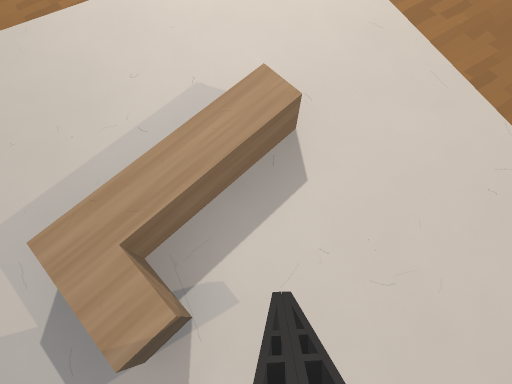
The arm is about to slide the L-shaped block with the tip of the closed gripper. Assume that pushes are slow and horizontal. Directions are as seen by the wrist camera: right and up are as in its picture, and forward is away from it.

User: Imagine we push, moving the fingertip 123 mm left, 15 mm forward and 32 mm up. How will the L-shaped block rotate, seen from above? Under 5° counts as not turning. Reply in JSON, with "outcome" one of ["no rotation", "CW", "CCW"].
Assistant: {"outcome": "CW"}
